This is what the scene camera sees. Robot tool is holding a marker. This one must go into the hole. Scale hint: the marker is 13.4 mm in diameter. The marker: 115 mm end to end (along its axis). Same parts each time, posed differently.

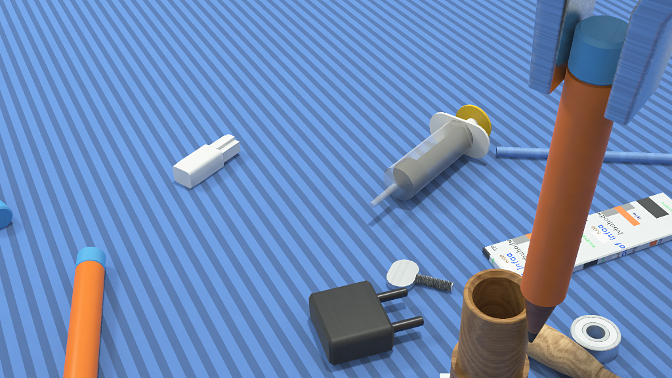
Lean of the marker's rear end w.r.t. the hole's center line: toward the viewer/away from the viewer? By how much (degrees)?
0 degrees
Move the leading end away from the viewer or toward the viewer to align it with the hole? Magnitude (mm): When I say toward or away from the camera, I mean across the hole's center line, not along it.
19.8 mm away
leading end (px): [530, 341]

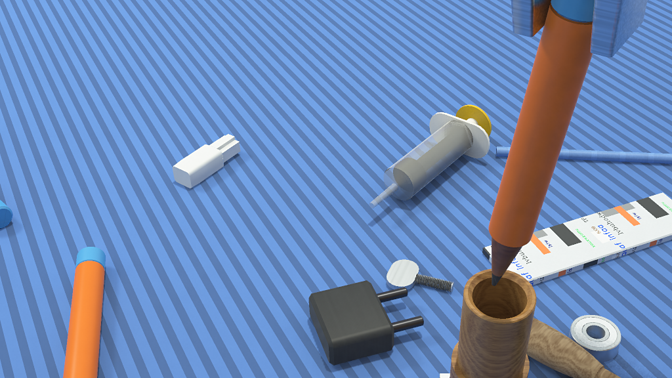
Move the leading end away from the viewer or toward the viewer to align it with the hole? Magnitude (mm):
4.5 mm away
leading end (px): [494, 284]

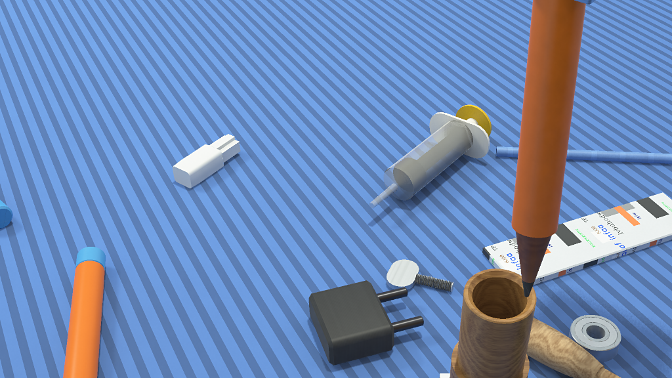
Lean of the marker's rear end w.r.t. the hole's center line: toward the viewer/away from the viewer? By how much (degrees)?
14 degrees away
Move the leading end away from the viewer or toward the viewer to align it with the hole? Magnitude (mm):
13.7 mm away
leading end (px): [526, 295]

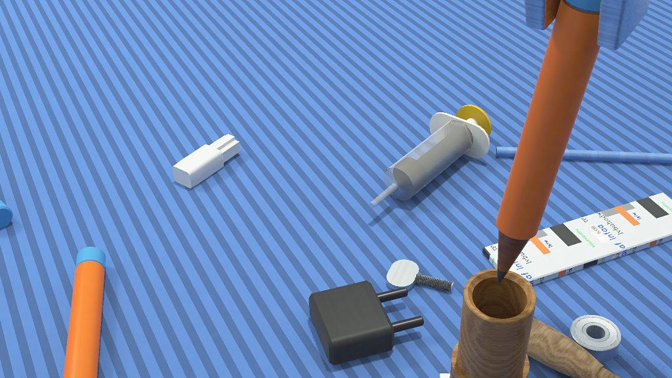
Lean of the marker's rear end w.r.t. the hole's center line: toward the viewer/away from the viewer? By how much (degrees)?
5 degrees away
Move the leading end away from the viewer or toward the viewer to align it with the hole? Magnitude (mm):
2.1 mm toward
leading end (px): [499, 281]
